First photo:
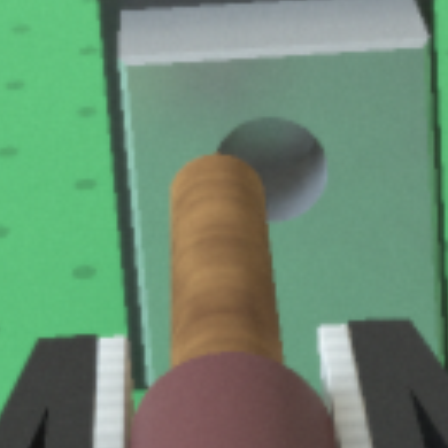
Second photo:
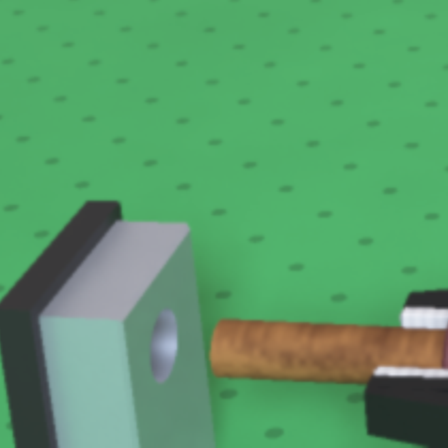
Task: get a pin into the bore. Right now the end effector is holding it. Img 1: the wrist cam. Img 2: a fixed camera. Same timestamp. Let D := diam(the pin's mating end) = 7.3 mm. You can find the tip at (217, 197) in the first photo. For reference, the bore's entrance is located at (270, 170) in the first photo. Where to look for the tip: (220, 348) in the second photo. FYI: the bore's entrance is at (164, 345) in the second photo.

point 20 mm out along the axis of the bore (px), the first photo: (288, 300)
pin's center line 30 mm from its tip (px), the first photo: (231, 437)
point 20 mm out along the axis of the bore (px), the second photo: (312, 352)
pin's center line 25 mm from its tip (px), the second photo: (412, 357)
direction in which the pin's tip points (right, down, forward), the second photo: [-0.99, -0.02, 0.14]
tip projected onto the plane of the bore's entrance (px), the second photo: (148, 344)
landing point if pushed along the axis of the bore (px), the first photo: (212, 142)

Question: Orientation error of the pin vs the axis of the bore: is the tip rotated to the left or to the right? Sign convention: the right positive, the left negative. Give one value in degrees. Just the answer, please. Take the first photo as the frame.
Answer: 0

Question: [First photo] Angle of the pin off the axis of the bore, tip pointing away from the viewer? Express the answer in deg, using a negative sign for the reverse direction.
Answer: 0

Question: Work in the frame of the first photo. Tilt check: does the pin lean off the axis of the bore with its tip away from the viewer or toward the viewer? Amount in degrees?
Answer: 0°

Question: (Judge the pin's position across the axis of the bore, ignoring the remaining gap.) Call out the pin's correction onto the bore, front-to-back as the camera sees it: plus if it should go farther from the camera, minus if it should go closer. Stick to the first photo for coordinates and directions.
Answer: +3.0 mm

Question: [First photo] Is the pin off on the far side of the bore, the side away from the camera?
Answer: No
